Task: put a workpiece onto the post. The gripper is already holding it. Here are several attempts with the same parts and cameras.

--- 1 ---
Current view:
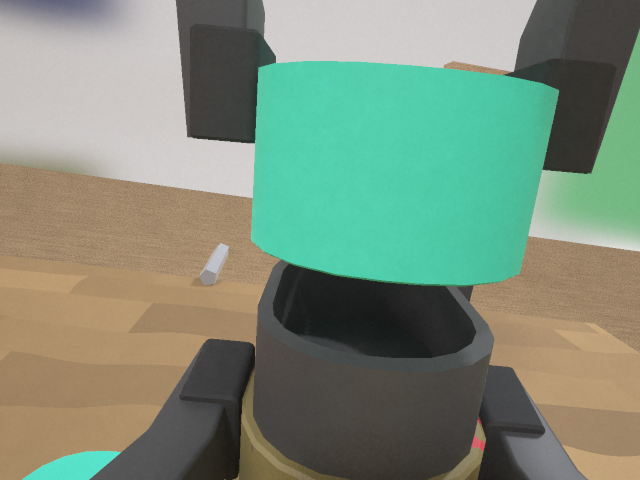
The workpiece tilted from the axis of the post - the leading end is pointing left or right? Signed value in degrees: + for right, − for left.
0
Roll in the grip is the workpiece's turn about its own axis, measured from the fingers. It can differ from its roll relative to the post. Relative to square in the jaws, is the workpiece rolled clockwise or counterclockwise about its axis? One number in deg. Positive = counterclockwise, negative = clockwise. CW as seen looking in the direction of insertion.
0
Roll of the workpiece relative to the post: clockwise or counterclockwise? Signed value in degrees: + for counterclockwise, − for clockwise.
0

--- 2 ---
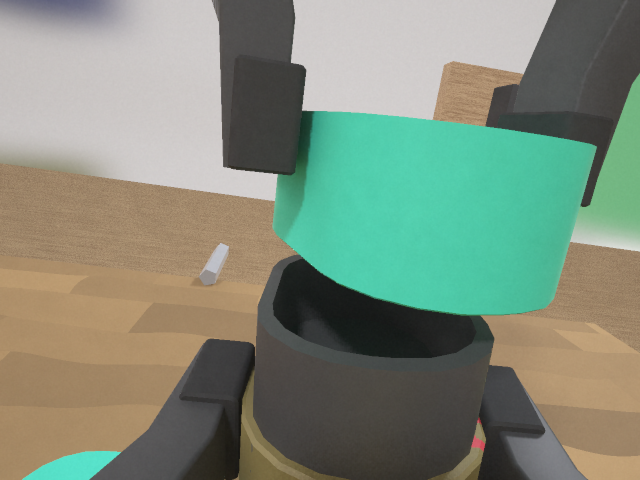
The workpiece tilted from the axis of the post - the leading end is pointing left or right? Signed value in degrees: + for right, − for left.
-2
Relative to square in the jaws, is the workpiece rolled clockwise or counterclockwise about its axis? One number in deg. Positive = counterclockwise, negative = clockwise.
+11
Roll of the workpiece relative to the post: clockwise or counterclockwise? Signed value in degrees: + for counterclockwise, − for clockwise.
+24

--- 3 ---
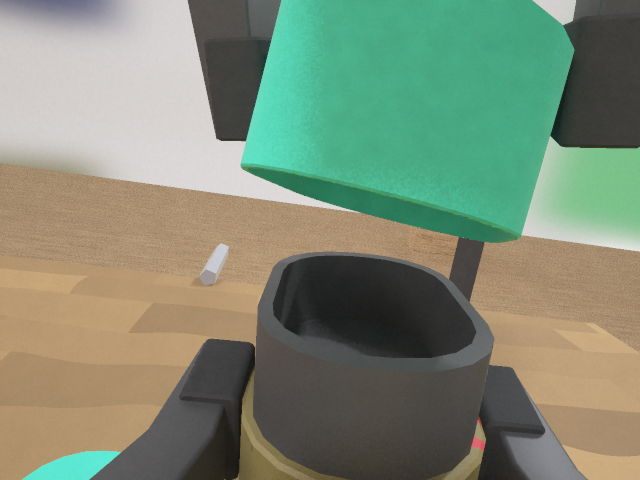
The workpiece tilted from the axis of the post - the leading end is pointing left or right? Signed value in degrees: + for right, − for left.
-8
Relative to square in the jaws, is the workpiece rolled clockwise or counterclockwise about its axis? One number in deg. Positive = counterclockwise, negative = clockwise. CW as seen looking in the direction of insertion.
+2
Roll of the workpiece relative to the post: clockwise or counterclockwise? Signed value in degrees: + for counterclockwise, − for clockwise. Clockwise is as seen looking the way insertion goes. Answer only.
-18

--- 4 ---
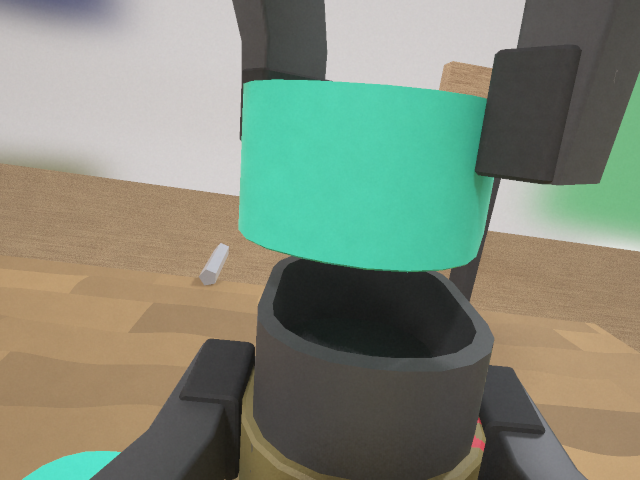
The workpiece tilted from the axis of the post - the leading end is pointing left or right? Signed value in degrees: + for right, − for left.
0
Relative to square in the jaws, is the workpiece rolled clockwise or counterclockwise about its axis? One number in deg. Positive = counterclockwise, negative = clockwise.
+24
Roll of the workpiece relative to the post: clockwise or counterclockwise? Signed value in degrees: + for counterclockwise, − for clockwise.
-23

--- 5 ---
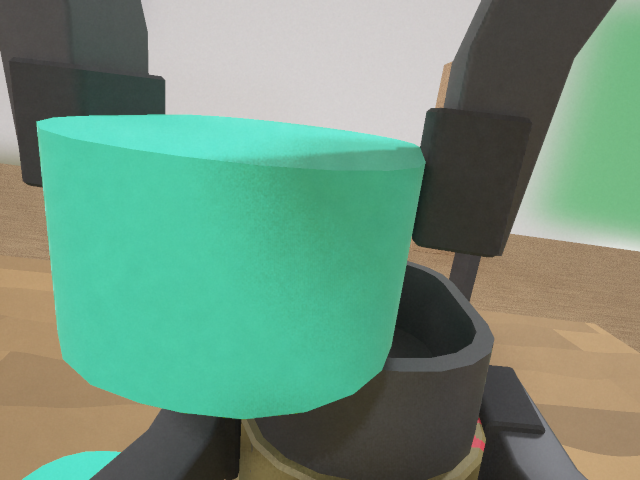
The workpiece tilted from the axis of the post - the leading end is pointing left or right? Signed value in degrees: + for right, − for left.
-2
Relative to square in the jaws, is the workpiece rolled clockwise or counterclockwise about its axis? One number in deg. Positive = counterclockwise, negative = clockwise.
-1
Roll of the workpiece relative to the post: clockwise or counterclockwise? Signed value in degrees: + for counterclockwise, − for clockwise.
-10

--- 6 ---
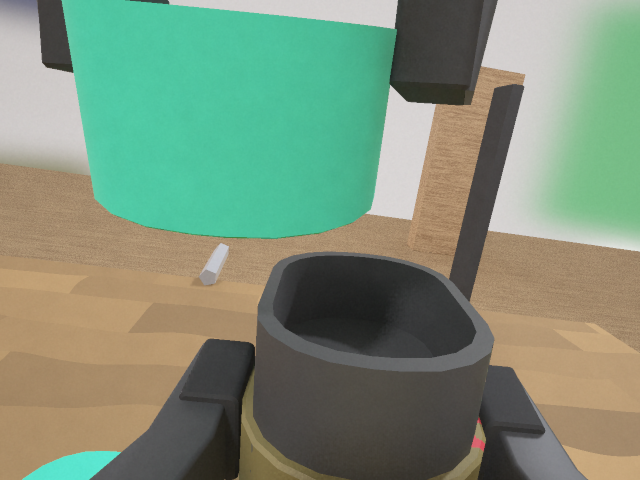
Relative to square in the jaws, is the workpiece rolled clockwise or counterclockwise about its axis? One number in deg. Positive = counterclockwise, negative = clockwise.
+16
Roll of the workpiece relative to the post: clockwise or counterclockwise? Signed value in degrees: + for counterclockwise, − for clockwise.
0

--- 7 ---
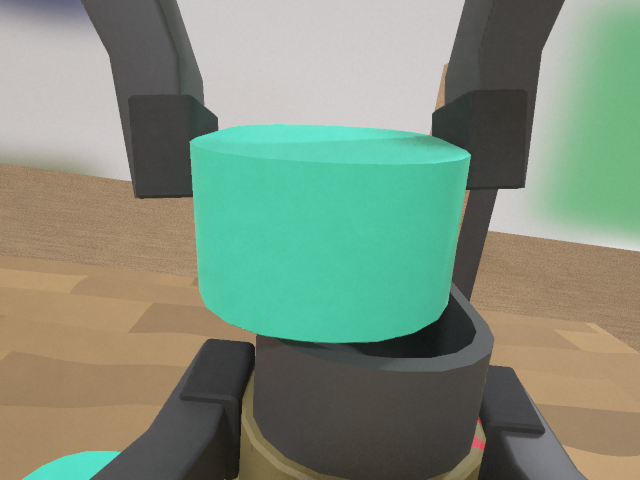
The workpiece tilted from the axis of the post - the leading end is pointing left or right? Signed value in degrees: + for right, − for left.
+2
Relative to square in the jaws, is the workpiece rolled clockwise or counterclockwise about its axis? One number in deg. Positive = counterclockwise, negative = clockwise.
-5
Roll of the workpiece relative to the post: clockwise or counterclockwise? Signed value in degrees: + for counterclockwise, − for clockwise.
-1

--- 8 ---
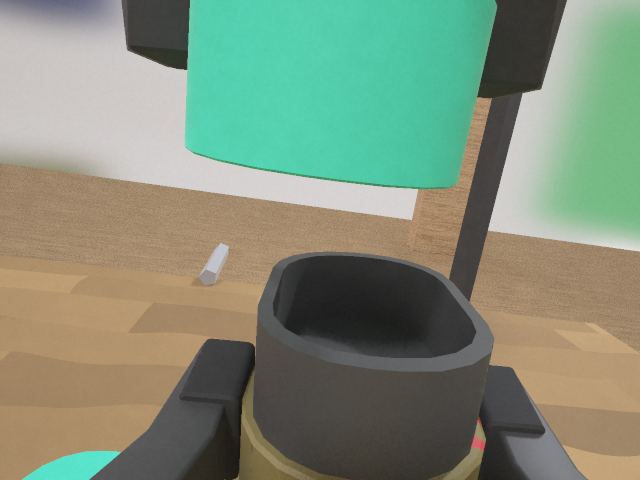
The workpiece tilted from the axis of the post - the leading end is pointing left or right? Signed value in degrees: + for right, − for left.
-3
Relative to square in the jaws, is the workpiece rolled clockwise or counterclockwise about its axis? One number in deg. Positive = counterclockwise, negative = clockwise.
0
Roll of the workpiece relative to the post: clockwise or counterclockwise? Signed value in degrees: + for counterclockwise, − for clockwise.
0
